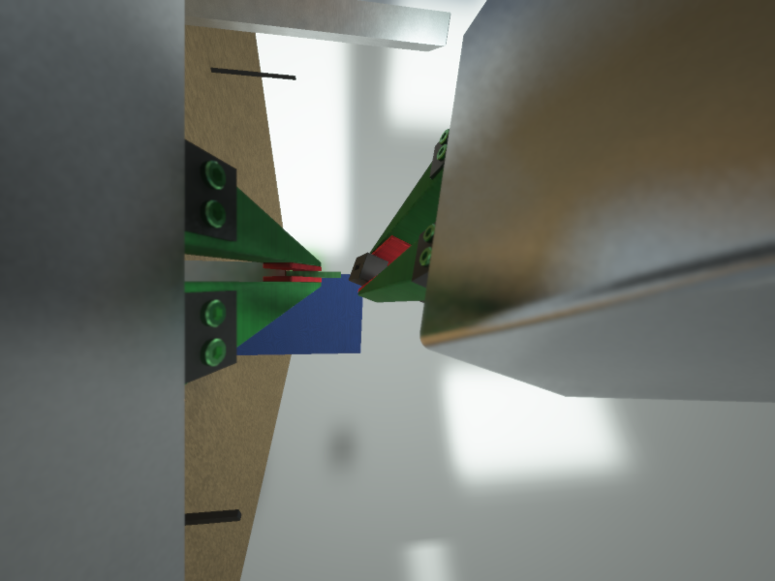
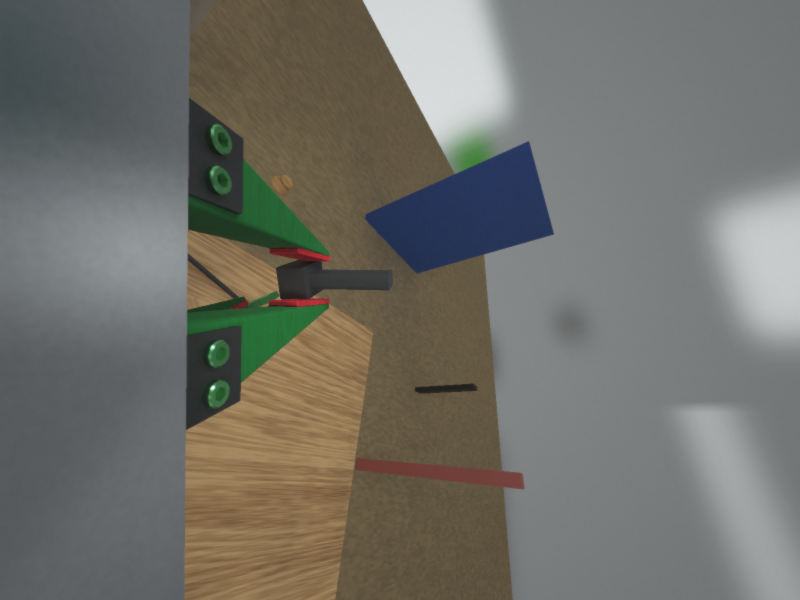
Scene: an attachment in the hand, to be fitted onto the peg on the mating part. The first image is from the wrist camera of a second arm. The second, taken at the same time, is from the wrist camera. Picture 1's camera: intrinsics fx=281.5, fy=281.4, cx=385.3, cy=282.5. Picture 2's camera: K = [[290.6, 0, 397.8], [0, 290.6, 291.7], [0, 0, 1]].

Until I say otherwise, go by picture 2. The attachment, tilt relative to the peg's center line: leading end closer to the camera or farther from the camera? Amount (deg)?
3.0° closer
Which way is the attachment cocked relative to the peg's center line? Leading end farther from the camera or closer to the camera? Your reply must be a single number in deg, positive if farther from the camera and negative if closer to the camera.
-3.0
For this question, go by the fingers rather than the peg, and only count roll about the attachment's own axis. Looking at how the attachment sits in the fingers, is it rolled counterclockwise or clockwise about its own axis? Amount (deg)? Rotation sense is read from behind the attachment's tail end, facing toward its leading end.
15.5° counterclockwise
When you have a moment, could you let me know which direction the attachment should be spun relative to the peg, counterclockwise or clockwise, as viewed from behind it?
Counterclockwise
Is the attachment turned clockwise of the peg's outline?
Yes.
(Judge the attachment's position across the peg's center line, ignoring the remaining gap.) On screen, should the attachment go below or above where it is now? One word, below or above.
below
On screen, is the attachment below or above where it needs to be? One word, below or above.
above
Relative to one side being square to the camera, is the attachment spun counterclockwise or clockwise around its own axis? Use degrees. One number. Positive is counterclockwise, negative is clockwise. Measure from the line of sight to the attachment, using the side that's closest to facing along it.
13.5
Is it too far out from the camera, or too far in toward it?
Too far out from the camera, 1.7 mm.
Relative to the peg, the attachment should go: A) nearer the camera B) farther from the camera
A
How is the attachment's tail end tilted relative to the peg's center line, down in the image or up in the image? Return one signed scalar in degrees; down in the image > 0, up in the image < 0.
21.1
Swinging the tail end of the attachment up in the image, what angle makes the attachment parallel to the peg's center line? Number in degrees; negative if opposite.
21.1
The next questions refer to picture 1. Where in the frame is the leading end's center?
x=357, y=266
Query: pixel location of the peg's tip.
x=339, y=274
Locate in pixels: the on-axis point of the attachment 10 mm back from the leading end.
x=374, y=274
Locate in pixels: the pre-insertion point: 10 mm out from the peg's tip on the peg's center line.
x=358, y=275
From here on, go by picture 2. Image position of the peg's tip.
x=273, y=296
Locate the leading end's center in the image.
x=289, y=278
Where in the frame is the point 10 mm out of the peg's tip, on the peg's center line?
x=291, y=288
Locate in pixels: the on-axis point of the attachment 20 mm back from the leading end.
x=332, y=279
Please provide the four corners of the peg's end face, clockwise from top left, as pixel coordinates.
x=267, y=296, x=276, y=290, x=279, y=296, x=270, y=302
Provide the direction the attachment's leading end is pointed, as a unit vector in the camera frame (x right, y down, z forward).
[-0.99, -0.02, 0.16]
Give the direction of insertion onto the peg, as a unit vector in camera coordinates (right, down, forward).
[-0.90, 0.32, 0.28]
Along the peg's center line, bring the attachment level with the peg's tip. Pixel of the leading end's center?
x=271, y=286
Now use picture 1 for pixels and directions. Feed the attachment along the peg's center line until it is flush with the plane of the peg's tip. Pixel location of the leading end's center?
x=338, y=266
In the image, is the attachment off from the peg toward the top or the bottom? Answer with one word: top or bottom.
top
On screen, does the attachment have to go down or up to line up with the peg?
Down
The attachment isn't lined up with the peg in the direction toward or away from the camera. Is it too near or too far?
Too far
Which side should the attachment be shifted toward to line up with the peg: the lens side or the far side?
the lens side
